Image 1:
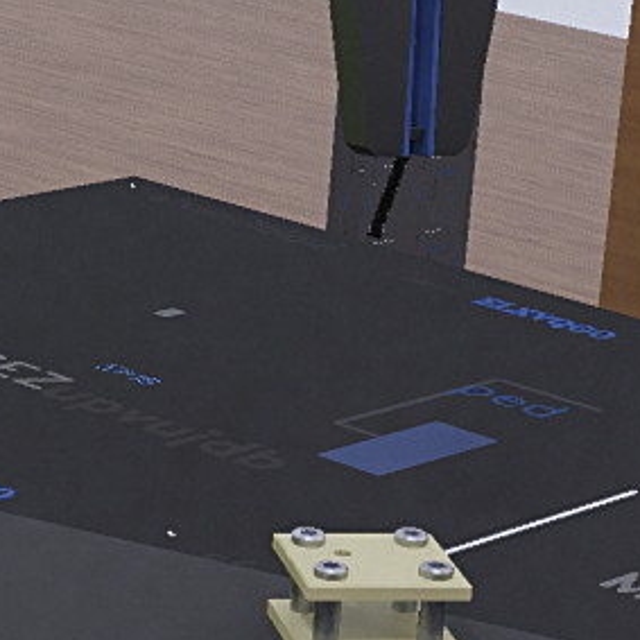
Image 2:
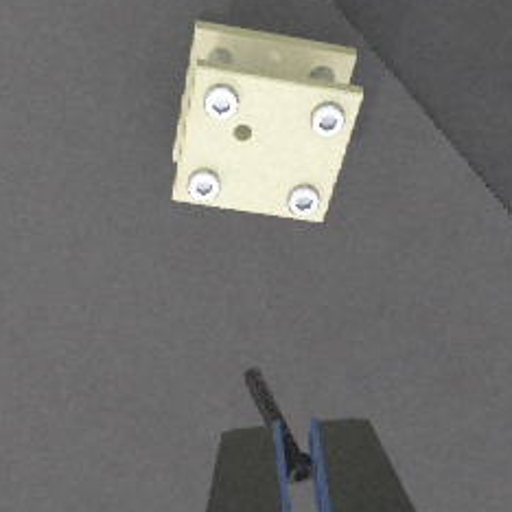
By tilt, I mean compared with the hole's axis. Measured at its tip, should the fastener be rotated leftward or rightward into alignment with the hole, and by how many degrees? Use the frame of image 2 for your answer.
Rightward, 17°

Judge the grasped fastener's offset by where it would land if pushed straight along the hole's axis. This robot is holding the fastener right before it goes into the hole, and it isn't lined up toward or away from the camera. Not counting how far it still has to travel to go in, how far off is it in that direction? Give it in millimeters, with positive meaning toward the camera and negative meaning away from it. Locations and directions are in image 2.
-1.9 mm

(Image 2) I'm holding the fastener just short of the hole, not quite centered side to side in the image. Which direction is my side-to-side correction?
Rightward.

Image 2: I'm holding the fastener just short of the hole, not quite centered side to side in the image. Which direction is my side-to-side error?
Leftward.
